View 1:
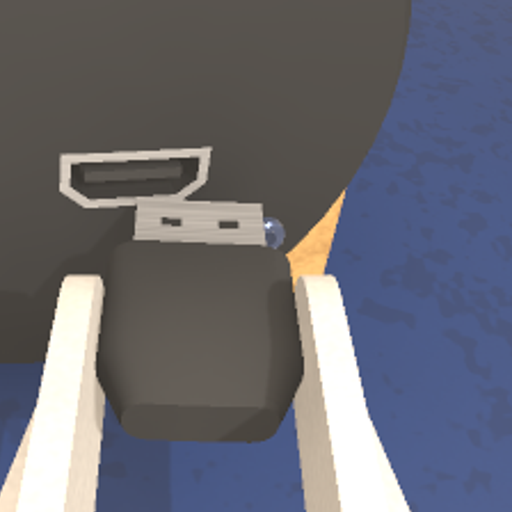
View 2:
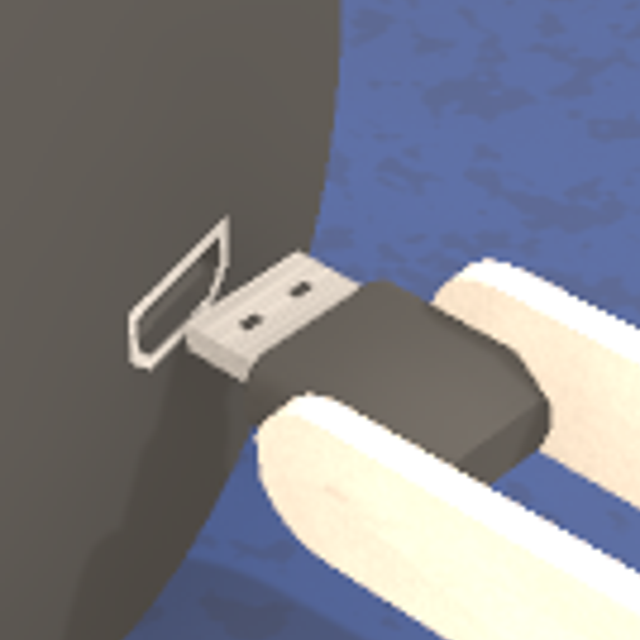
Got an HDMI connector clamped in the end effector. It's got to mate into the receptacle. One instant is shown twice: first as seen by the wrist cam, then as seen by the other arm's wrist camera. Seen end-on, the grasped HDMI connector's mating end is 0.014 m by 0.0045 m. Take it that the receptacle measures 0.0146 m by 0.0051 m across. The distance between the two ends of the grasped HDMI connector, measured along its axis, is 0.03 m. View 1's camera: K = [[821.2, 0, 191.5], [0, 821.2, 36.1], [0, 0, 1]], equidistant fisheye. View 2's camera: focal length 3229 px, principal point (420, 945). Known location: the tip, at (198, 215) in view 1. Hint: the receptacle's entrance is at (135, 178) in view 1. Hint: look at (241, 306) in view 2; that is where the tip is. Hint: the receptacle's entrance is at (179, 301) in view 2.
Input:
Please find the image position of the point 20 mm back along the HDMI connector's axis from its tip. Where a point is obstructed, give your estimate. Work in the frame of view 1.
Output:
(199, 342)

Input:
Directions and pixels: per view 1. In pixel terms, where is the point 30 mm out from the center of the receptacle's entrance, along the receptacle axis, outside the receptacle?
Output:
(213, 381)

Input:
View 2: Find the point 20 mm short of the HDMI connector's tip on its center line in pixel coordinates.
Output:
(410, 403)

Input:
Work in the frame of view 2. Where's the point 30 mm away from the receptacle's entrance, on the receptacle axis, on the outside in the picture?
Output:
(496, 400)

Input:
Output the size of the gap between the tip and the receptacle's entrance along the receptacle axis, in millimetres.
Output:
2.0

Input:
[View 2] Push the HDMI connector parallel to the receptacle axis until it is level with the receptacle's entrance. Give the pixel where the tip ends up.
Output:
(221, 300)

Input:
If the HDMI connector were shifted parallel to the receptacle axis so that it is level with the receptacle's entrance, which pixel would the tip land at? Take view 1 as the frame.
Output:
(193, 205)

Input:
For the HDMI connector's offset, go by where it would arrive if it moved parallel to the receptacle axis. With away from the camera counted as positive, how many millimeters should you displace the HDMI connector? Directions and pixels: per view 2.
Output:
-8.5 mm

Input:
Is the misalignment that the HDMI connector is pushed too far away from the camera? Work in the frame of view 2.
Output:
Yes

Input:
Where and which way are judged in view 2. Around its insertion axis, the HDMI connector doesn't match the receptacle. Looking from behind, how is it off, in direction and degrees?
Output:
Counter-clockwise by 3°

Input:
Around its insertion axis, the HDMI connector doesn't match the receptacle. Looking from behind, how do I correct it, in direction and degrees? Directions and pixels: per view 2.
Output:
Clockwise by 3°

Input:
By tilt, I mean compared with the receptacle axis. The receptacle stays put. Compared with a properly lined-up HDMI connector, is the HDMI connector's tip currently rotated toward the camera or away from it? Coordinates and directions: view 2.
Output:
The tip is rotated 12° away from the camera.

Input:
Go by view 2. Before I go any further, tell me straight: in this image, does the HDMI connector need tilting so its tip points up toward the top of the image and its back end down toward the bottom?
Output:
No

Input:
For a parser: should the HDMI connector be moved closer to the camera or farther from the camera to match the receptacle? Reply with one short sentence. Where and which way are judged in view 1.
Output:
It should be moved closer to the camera.

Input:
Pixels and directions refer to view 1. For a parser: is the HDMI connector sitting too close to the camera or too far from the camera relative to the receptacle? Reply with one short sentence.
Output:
It is too far from the camera.

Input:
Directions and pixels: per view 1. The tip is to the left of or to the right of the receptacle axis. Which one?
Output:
right

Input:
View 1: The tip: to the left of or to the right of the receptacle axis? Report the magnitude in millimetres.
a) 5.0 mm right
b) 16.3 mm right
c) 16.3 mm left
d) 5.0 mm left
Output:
a
